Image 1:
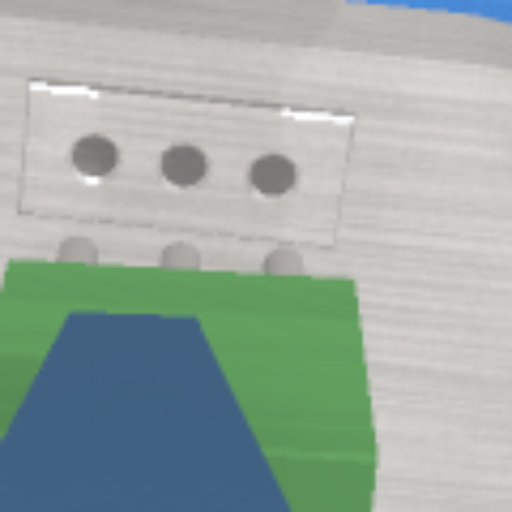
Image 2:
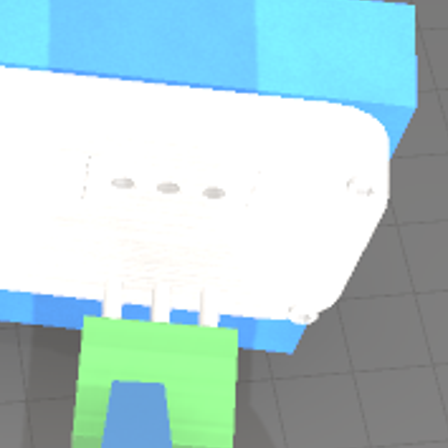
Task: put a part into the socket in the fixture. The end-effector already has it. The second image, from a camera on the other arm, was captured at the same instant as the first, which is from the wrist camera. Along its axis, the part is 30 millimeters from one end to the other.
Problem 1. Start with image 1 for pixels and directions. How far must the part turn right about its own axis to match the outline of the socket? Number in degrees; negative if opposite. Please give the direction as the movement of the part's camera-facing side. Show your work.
Across its leading end, its midline runs from x=59, y=252 to x=302, y=266
Matched to the socket, that would run from x=59, y=246 to x=301, y=272
So it's rolled about 3° left
Final answer: 3
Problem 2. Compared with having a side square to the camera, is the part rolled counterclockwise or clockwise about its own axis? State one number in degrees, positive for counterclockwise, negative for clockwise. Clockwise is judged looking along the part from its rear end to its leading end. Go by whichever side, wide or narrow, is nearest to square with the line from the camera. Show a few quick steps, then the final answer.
Across its leading end, its midline runs from x=59, y=252 to x=302, y=266
Square to the camera, that would run from x=59, y=253 to x=302, y=265
So it's rolled about 1° clockwise
Final answer: -1
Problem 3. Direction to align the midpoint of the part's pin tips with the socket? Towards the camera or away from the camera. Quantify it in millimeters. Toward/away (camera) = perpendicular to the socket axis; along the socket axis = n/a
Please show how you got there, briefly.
Image 1: leading end at x=180, y=259, socket at x=183, y=168
Image 2: leading end at x=162, y=287, socket at x=168, y=190
Let g be the gap along the axis, d the offset away from image 1's camera, and s the offset to the right in image 1
s ≈ 0.1 mm
In image 1 it looks 7.0 mm out along the axis: 0.46 g + 0.89 d = 7.0
In image 2 it looks 16.1 mm out along the axis: 0.84 g + 0.54 d + 0.02 s = 16.1
Solving: g = 21.1 mm, d = -3.1 mm
Final answer: Away, 3.1 mm
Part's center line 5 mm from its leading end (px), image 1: x=179, y=293
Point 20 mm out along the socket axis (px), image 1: x=178, y=286
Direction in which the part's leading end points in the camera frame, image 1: [0.05, -0.37, 0.93]
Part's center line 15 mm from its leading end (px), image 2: x=156, y=367
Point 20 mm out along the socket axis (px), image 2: x=161, y=289
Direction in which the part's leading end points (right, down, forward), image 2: [0.11, -0.91, 0.41]
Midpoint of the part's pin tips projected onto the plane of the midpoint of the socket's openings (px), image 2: x=170, y=181
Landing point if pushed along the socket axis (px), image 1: x=185, y=137
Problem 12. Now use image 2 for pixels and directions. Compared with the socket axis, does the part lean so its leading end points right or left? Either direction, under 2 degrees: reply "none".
none
